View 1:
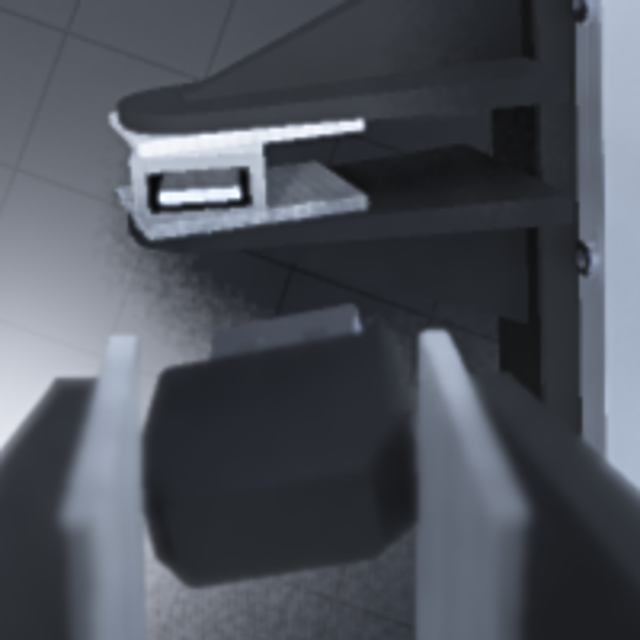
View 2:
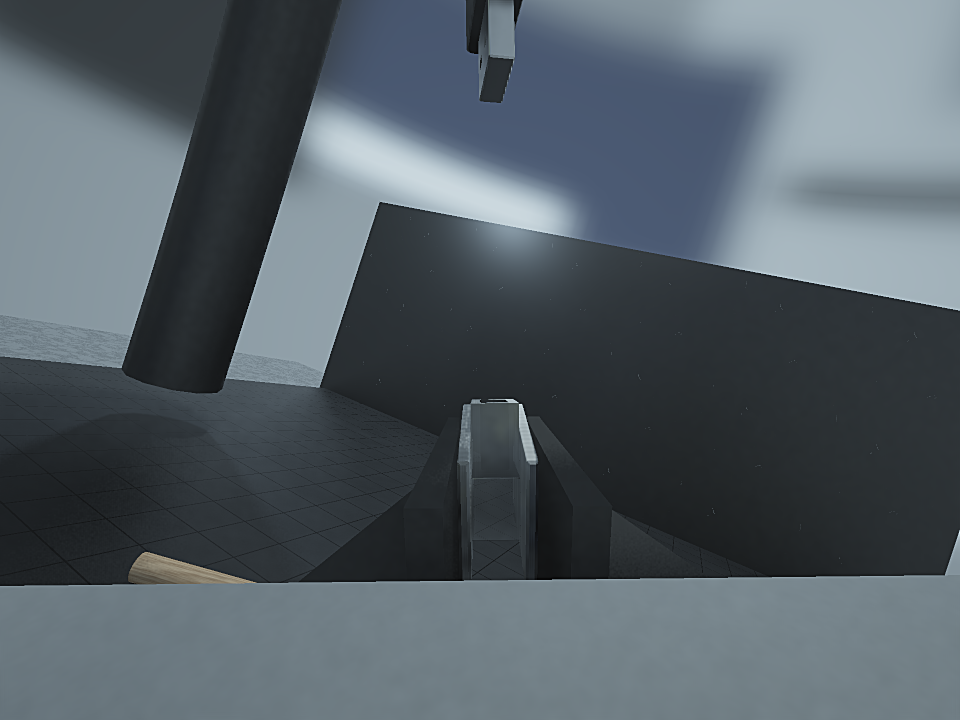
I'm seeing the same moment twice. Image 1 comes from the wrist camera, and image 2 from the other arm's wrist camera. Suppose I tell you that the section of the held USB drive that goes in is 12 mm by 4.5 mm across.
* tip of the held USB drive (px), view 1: (289, 340)
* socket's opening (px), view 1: (199, 190)
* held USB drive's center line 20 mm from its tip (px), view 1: (282, 439)
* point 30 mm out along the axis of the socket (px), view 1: (192, 263)
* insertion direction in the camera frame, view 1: [-0.01, -0.25, 0.97]
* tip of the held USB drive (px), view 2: (496, 81)
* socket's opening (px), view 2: (493, 400)
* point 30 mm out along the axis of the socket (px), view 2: (491, 247)
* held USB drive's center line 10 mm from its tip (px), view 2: (495, 30)
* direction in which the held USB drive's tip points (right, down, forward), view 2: [0.02, 0.99, -0.10]
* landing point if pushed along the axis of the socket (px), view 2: (500, 403)
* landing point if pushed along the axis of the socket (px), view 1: (273, 177)

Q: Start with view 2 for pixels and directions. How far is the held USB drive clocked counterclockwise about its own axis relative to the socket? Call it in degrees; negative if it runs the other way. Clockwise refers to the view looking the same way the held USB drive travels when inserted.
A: +8

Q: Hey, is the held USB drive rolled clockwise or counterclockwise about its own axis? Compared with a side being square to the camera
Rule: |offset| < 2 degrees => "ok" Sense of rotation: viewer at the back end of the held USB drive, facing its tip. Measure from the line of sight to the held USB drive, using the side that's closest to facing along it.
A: counterclockwise

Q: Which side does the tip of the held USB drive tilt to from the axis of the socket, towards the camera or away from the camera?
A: towards

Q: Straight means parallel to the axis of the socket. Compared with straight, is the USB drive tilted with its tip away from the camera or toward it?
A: It's tilted with its tip toward the camera.

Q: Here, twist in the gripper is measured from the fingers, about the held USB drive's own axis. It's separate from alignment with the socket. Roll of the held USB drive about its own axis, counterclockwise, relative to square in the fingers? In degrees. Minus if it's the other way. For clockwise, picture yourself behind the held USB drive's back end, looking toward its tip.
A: +12

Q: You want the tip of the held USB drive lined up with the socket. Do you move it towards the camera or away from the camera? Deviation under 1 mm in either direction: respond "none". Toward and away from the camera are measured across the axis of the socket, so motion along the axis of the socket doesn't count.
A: away

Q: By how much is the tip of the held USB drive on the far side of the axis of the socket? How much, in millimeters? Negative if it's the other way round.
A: -9.0

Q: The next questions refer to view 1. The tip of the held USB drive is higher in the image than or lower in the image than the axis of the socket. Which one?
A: higher

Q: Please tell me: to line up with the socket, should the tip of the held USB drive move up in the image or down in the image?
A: down
